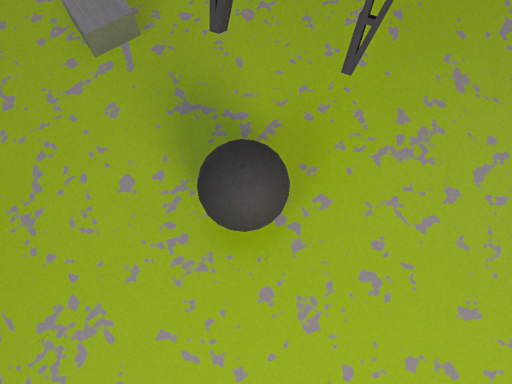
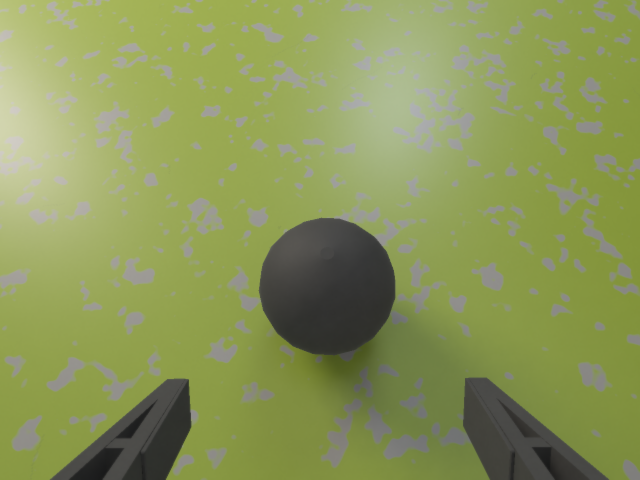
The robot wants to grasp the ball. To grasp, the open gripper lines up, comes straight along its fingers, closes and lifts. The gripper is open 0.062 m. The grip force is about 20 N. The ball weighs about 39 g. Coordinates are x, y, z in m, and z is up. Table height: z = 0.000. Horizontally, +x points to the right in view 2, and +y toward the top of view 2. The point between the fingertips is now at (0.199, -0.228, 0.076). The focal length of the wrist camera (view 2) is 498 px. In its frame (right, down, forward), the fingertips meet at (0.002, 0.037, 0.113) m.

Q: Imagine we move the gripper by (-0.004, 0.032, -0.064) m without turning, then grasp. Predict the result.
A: A finger catches its edge, and pushes it aside.

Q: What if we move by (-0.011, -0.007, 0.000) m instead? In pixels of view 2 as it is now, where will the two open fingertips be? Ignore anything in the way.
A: (136, 434) and (417, 433)

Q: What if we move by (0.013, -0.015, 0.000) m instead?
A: (243, 478) and (537, 477)

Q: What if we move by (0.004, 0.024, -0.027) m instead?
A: (234, 340) and (444, 339)
